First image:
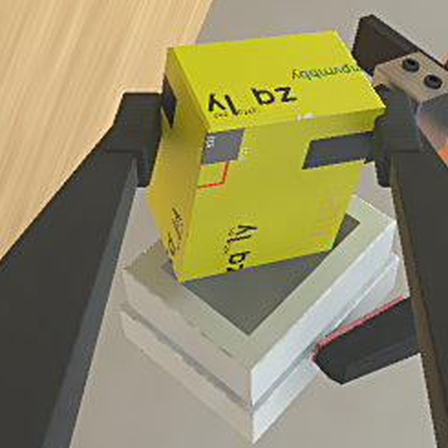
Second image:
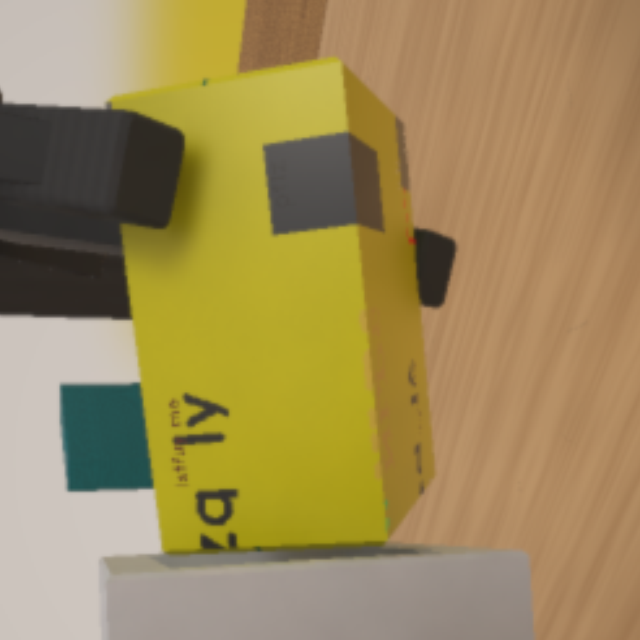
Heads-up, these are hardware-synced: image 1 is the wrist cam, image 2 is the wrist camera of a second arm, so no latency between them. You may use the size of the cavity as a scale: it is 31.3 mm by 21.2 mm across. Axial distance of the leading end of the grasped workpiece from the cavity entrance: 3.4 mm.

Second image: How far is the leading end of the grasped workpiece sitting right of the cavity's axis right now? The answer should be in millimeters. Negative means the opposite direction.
+4.0
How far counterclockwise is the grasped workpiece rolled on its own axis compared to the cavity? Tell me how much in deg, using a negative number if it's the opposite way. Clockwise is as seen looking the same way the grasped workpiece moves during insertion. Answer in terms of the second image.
-28
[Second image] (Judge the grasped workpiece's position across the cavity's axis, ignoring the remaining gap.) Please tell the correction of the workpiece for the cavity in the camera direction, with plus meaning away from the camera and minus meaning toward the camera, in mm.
-2.5 mm
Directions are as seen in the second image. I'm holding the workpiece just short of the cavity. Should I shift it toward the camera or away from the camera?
I should shift it toward the camera.
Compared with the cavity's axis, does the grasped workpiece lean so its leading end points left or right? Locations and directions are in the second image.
right
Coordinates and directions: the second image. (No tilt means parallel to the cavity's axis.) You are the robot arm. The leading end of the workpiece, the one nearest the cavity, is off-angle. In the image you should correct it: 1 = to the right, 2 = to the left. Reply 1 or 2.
2
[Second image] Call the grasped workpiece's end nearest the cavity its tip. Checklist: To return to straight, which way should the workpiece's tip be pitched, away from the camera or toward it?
The tip should be pitched 11° toward the camera.
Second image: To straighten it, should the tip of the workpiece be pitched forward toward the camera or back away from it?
The tip should be pitched forward toward the camera.
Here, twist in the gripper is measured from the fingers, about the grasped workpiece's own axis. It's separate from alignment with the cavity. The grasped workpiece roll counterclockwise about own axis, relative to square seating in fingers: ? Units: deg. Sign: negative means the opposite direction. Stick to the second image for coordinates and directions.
+23
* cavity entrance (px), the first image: (262, 244)
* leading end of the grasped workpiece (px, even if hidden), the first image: (238, 226)
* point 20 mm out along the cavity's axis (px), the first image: (262, 175)
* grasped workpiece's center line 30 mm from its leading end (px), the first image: (269, 105)
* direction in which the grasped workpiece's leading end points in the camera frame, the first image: [-0.20, 0.70, 0.69]
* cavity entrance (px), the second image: (274, 554)
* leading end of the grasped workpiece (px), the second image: (315, 514)
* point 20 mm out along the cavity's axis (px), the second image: (263, 334)
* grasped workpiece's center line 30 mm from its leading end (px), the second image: (280, 184)
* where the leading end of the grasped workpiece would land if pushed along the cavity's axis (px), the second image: (317, 550)
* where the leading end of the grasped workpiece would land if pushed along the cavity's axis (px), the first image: (238, 237)
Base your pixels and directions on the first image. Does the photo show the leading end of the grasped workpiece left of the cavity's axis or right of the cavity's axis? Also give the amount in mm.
left, 4.3 mm
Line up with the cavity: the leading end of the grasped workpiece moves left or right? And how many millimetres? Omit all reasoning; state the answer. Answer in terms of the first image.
right, 4.3 mm
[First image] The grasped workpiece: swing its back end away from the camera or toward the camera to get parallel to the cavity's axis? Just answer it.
toward
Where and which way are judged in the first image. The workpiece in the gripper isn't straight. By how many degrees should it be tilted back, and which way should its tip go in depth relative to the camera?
4°, tip away from the camera
